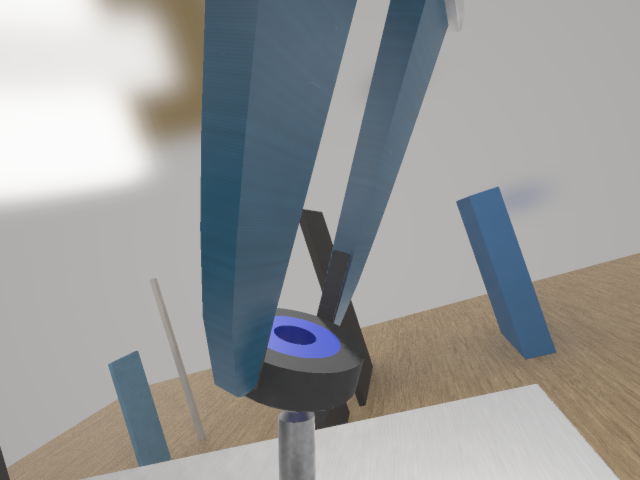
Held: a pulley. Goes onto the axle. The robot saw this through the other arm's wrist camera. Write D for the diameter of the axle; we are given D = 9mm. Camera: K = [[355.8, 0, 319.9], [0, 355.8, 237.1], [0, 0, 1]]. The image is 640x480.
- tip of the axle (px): (296, 408)
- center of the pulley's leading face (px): (287, 369)
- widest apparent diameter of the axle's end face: 23 px
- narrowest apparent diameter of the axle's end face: 8 px
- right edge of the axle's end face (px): (307, 407)
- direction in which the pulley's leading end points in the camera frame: [-0.23, 0.97, 0.12]
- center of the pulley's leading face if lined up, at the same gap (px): (295, 367)
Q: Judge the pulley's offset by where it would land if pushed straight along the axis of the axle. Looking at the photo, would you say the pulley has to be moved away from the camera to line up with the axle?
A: Yes
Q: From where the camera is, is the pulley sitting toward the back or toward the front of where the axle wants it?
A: front
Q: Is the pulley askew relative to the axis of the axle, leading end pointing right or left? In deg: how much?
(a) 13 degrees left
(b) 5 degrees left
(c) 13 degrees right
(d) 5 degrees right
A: a
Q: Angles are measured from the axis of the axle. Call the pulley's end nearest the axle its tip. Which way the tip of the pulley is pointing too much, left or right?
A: It points too much to the left.
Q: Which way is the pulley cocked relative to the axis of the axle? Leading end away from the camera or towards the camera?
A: away
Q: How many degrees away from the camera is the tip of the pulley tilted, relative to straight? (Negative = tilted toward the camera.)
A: 14°
